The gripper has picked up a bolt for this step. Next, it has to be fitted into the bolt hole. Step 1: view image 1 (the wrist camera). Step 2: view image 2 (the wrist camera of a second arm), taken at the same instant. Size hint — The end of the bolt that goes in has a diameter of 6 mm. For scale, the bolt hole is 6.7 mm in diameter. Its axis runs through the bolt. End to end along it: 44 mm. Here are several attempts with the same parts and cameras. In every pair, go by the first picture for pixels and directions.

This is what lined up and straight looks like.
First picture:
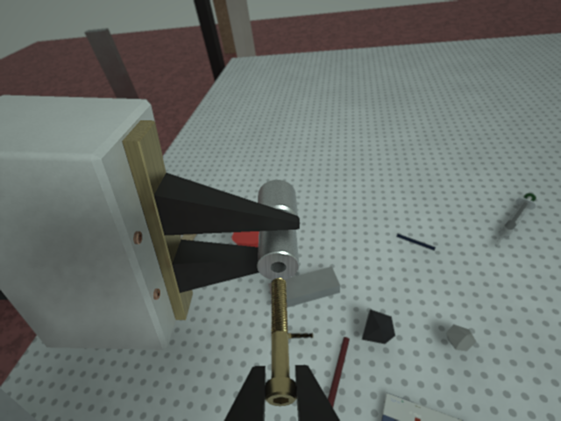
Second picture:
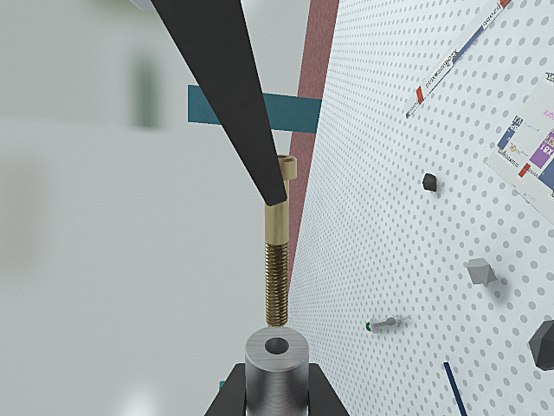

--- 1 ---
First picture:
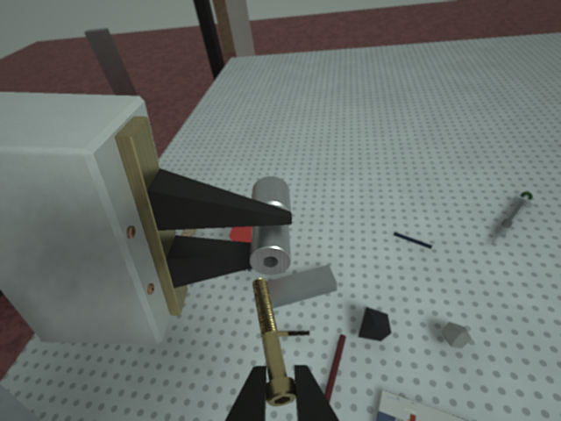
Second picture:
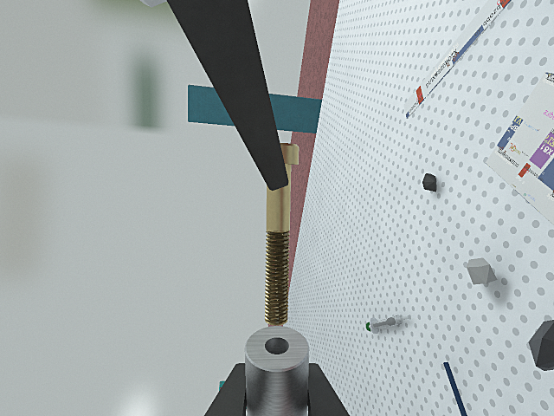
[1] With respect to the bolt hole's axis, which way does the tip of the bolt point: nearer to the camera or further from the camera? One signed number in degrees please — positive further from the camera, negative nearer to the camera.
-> -0.9
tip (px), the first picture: (259, 282)
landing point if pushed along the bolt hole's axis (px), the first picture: (260, 261)
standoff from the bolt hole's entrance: 11.1 mm

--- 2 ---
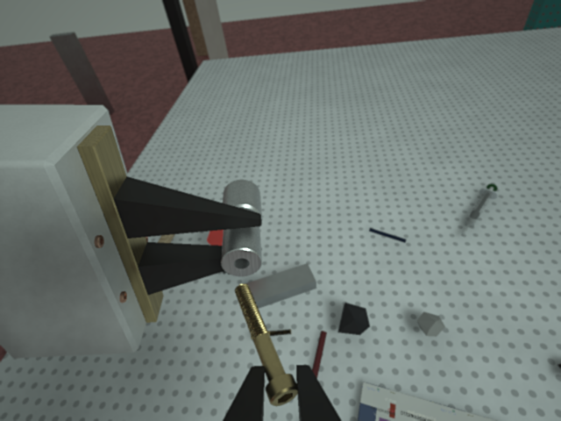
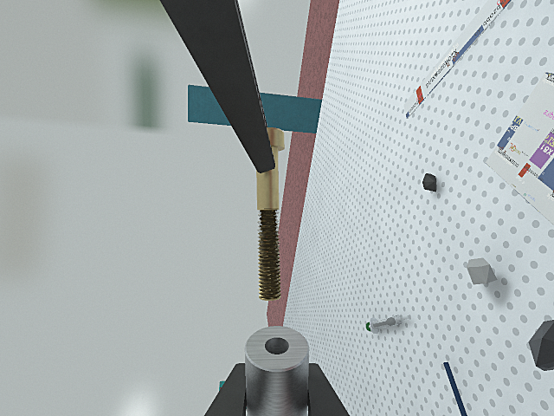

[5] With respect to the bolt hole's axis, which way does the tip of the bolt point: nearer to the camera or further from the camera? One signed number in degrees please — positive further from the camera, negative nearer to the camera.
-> 2.0
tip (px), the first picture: (241, 288)
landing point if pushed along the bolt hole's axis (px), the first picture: (241, 260)
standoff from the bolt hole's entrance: 14.9 mm
